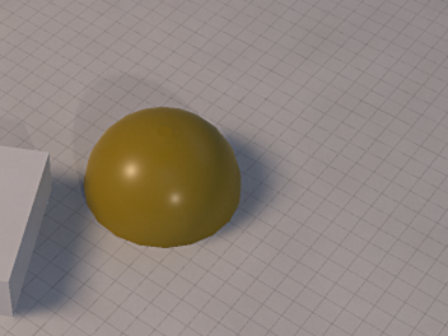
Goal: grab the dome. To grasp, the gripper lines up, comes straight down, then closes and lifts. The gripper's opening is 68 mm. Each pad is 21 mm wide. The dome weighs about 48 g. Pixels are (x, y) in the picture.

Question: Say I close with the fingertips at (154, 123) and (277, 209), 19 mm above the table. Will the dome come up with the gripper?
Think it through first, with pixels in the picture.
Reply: Way in: a finger hits the dome at (141, 115).
Answer: No
